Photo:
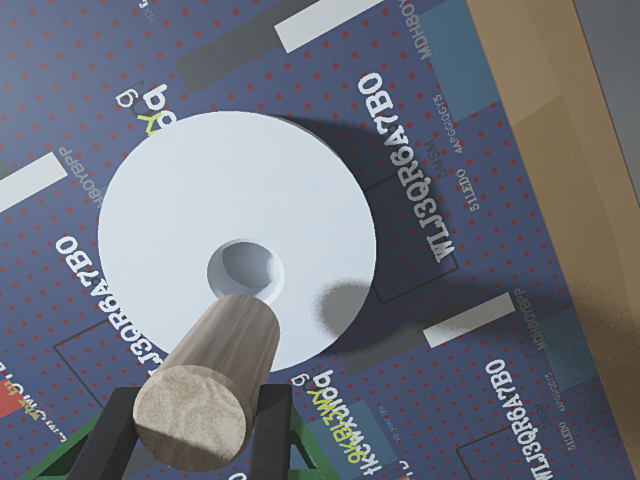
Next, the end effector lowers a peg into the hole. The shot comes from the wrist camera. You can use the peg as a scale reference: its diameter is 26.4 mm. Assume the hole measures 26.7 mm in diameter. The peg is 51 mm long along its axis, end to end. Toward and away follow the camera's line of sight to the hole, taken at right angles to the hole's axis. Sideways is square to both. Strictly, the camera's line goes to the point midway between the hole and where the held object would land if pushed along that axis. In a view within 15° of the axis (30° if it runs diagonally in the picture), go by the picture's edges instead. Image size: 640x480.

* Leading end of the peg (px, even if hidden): (241, 330)
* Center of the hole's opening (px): (245, 275)
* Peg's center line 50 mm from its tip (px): (192, 422)
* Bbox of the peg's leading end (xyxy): [206, 296, 276, 362]
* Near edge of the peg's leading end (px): (253, 298)
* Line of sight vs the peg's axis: 26°
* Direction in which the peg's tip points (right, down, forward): [0.02, -0.20, 0.98]
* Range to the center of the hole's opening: 17.1 cm
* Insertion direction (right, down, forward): [-0.03, -0.30, 0.95]
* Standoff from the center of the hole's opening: 3.05 cm
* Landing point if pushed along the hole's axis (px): (253, 293)
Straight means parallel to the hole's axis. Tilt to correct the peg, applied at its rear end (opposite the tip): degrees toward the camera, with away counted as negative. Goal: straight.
-4°
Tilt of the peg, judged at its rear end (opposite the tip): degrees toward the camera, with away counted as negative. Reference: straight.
4°
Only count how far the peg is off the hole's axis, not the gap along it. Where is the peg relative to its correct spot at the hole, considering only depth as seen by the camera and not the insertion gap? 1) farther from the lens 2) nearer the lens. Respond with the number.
1
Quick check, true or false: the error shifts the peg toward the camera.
False
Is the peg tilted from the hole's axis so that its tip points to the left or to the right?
Right
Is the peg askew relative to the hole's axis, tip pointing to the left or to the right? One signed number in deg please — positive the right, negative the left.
5
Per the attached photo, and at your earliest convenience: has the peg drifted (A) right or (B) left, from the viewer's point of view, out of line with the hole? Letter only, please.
A
